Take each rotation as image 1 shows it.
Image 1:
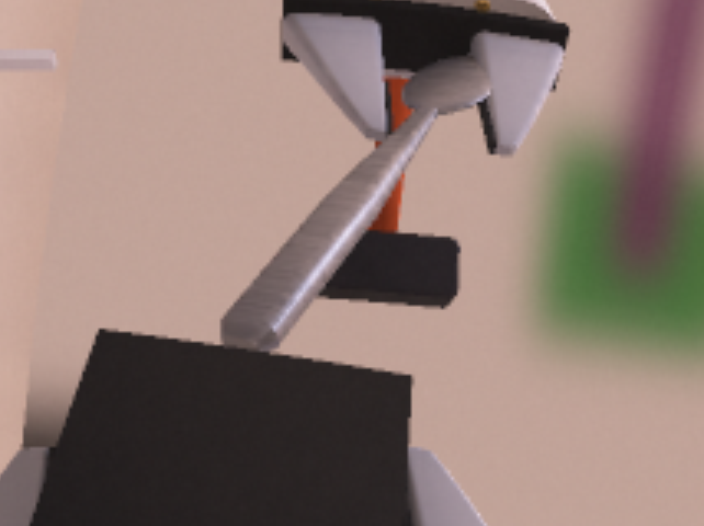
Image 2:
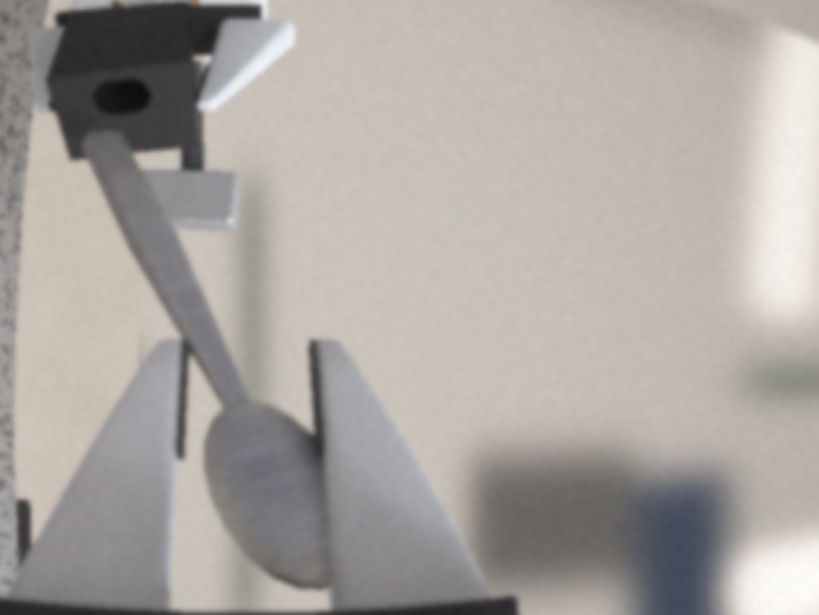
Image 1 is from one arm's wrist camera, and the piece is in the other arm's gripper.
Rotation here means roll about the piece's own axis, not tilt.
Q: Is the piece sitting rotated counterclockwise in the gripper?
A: yes
